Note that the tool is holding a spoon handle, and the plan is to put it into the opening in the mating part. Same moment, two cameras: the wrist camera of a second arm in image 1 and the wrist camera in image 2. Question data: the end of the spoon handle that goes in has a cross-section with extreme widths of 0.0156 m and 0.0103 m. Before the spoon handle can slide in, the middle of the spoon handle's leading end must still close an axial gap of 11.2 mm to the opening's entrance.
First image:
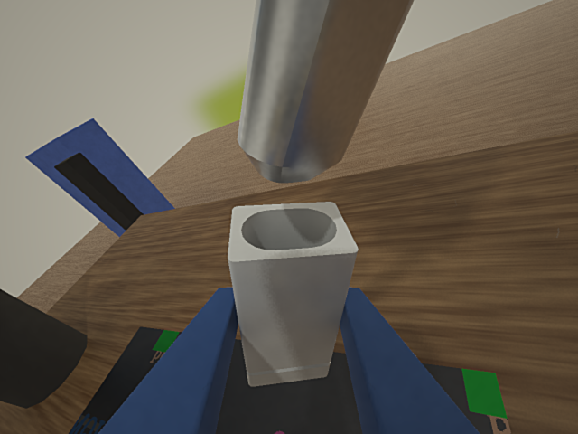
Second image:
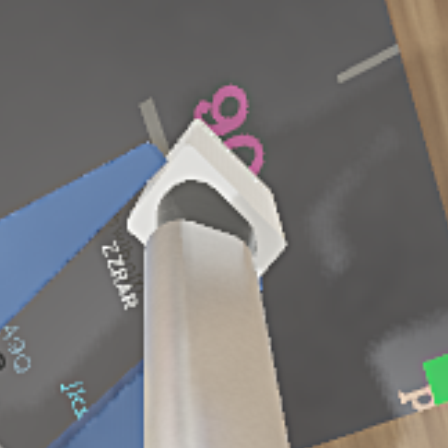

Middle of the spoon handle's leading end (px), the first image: [286, 169]
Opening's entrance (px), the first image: [289, 226]
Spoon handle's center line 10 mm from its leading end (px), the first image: [306, 101]
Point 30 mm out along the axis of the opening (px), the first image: [295, 5]
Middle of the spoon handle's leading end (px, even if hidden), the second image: [198, 249]
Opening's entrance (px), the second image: [206, 234]
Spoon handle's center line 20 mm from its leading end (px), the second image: [206, 327]
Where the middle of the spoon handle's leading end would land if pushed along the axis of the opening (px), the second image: [201, 233]
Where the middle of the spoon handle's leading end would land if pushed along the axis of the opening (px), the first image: [285, 228]

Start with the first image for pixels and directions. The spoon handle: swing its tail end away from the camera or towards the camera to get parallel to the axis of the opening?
Away

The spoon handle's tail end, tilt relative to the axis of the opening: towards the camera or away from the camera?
Towards

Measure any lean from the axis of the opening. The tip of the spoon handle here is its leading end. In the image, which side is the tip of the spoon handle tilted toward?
Left

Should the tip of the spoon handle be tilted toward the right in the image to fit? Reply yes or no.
yes

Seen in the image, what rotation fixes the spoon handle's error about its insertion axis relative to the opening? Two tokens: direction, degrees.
clockwise 22

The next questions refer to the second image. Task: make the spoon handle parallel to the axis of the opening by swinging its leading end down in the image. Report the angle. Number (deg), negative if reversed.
15

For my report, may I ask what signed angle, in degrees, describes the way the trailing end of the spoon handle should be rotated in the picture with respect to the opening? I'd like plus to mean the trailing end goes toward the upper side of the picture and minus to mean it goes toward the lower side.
+15°
